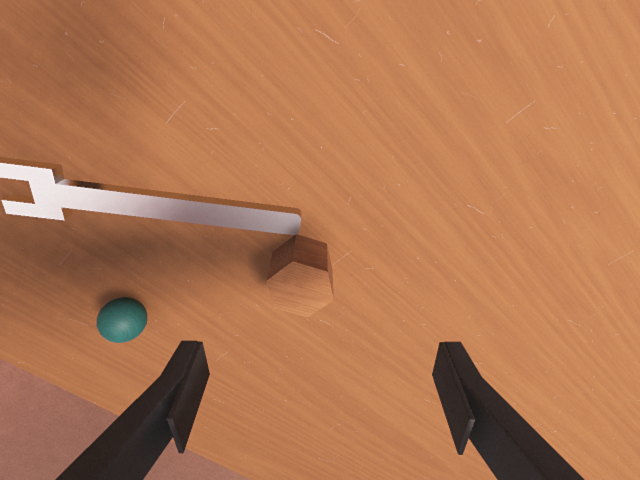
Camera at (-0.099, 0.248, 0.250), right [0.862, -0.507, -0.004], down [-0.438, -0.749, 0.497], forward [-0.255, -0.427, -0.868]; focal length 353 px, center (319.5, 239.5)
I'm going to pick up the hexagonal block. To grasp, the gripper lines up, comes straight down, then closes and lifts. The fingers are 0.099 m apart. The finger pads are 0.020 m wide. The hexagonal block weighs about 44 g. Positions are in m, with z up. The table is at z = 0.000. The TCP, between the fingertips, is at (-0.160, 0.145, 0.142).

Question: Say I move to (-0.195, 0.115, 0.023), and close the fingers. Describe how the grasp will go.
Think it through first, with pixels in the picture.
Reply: Open fingertips: (239, 276) and (364, 276)
Their height above the table: 0.023 m
Way in: clear.
The fingers overlap it by 0.018 m from their tips.
Width at the pads: 0.049 m
Once gripped, the pads press on it head-on.
Weight: about 44 g
Center of mass: (301, 274), 0.001 m horizontally from the middle of where it's gripped
The pads can hold that.
Answer: It's held firmly, and lifts cleanly.

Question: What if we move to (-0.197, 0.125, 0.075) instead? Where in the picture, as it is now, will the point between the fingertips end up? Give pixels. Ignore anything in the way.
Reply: (286, 315)

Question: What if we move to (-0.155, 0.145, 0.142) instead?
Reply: (330, 353)

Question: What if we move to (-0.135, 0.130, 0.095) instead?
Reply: (374, 290)

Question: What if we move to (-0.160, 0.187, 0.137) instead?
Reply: (266, 281)

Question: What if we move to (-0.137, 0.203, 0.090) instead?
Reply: (300, 179)

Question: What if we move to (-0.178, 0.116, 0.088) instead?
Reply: (318, 327)

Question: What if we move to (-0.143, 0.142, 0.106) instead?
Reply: (352, 293)

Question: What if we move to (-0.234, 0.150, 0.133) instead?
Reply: (189, 388)
